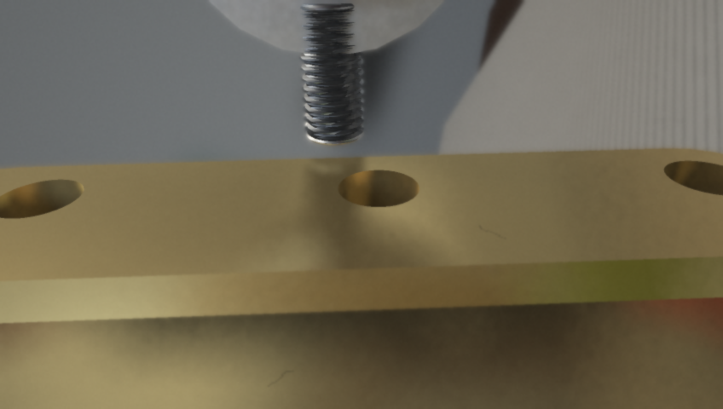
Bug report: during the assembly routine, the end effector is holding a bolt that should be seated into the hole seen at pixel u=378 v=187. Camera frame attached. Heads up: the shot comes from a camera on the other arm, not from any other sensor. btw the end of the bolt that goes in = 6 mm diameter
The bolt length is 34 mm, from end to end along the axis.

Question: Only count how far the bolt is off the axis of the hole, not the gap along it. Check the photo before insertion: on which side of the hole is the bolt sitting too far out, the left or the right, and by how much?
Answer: The left, 4 mm

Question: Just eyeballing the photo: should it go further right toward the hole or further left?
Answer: It should go further right.
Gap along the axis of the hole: 1 mm
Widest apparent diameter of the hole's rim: 81 px
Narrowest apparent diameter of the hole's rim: 37 px
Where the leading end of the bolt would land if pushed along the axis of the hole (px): [335, 145]
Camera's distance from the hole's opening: 4.2 cm

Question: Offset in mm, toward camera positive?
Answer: -9 mm

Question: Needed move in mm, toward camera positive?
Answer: 9 mm
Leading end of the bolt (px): [334, 134]

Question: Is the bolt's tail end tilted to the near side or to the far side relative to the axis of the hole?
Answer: Near side
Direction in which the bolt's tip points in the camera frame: [0.01, 0.86, 0.52]
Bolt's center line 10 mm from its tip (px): [330, 29]

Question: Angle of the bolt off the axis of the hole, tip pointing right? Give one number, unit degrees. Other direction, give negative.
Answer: 0
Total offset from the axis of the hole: 10 mm
